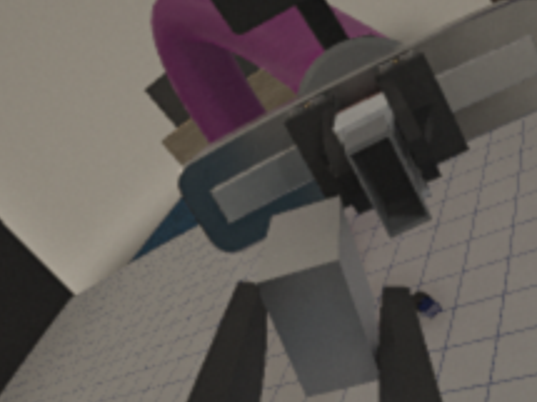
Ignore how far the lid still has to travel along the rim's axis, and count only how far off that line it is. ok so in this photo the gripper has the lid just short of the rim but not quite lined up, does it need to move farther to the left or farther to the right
farther to the right

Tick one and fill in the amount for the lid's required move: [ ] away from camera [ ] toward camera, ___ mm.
Toward camera, 16.2 mm

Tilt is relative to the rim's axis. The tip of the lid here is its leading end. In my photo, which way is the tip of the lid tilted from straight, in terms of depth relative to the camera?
Toward the camera

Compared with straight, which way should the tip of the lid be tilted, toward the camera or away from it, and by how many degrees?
Away from the camera, 6°

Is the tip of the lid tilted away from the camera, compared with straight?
No

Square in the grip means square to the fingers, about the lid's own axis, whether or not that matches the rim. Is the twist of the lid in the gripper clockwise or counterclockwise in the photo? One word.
counterclockwise

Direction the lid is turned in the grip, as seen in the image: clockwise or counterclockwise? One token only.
counterclockwise

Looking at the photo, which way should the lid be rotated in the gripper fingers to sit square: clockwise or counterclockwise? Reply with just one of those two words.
clockwise

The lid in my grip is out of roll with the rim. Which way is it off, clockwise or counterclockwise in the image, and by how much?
Clockwise, by 10°.

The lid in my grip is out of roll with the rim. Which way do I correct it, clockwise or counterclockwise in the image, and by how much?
Counterclockwise, by 10°.

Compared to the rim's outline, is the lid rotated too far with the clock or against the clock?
with
